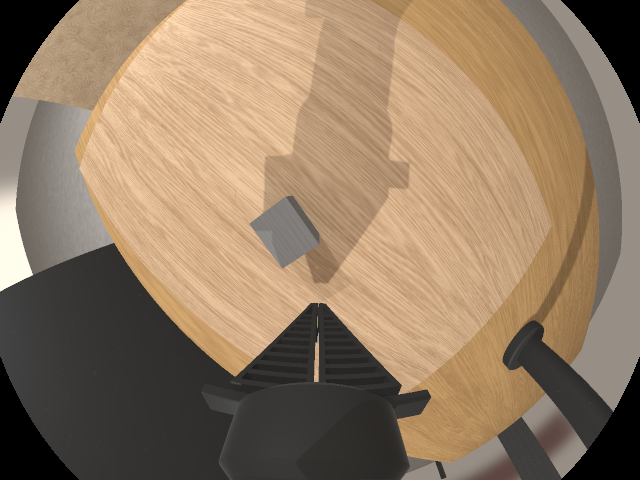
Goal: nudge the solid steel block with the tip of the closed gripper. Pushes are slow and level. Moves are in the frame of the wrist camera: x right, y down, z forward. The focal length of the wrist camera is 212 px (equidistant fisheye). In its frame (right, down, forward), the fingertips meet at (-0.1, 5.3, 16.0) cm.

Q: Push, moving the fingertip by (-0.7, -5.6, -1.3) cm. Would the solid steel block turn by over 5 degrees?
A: Yes

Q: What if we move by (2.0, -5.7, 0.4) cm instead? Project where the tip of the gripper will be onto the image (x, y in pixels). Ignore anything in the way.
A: (344, 234)

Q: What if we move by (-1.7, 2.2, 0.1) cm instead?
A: (297, 331)

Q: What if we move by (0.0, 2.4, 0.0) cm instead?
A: (318, 335)
